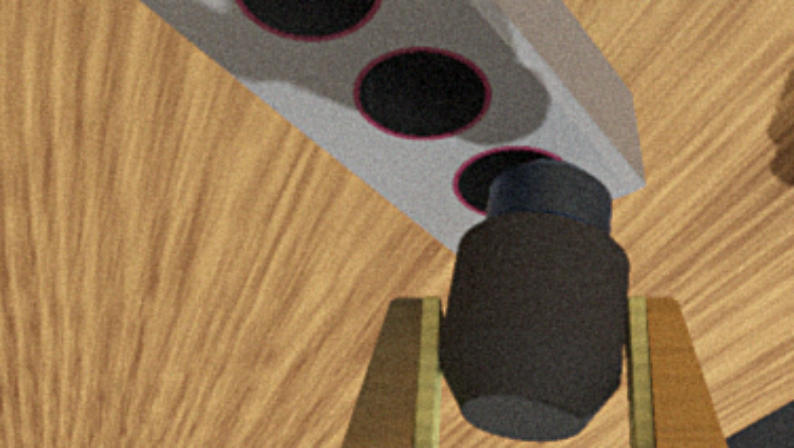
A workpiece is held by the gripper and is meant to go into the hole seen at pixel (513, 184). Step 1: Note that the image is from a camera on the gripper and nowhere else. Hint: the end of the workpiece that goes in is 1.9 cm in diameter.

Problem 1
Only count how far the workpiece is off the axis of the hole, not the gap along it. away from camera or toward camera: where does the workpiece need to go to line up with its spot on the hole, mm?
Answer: away from camera, 12.1 mm
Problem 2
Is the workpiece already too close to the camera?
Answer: Yes
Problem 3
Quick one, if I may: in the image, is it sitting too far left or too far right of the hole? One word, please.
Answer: right
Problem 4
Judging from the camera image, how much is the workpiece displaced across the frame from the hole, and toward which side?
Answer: 6.4 mm toward the right
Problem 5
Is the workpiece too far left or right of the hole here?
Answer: right
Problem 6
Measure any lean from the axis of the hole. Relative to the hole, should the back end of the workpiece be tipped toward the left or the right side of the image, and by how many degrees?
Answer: Toward the right side, 9.4 degrees
